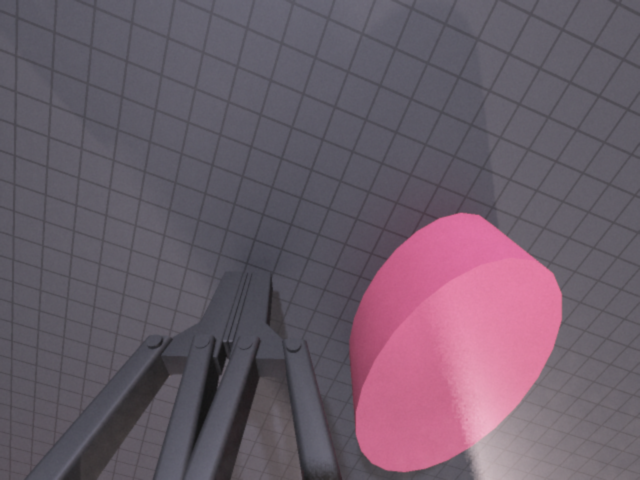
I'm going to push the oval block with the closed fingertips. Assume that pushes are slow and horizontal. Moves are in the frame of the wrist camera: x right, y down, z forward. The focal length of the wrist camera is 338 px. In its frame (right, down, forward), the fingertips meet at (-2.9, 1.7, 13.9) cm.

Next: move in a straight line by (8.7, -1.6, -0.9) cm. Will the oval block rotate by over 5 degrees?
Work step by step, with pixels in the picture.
The push goes from (249, 280) to (469, 242).
In the picture, it goes mostly right.
The center of mass is at (432, 343). Projected to the push's height, it's at (424, 324).
The push's line passes above the center of mass.
Pushing right, above the center of mass, turns it clockwise.
Answer: Yes
